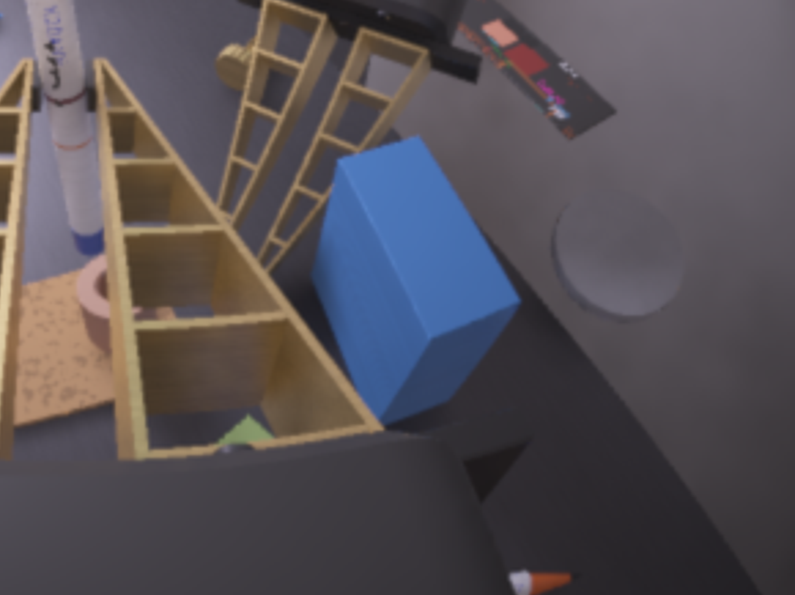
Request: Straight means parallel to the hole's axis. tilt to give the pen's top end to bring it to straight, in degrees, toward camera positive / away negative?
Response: +1.6°
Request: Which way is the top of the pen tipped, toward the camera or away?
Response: away
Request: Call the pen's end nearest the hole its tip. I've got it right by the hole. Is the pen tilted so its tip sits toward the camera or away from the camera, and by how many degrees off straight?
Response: Tip toward the camera, 1.6°
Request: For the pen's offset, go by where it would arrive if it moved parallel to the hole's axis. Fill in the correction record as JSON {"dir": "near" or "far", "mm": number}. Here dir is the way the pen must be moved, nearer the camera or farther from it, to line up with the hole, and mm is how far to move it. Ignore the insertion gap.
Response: {"dir": "far", "mm": 9.1}
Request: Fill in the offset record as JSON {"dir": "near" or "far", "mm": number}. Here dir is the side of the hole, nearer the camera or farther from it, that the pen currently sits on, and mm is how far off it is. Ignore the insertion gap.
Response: {"dir": "near", "mm": 9.1}
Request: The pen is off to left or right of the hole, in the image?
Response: Left
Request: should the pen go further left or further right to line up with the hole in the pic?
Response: further right
